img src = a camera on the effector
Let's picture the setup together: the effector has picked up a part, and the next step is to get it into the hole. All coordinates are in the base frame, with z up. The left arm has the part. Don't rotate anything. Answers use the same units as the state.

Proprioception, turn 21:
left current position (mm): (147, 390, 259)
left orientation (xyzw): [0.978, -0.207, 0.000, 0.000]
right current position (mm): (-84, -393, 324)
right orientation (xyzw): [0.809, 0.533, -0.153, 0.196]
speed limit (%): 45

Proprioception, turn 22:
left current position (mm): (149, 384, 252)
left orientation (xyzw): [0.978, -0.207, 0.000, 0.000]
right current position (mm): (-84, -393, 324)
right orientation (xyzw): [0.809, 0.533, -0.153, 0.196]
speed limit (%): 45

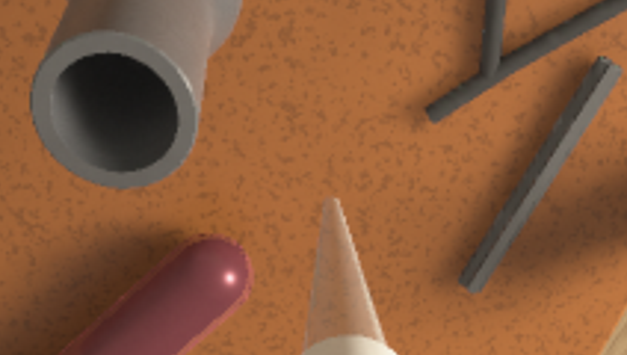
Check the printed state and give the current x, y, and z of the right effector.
(-84, -393, 324)
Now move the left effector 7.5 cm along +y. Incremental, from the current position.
(0, 75, 0)
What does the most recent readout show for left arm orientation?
[0.978, -0.207, 0.000, 0.000]
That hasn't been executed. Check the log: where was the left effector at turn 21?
(147, 390, 259)
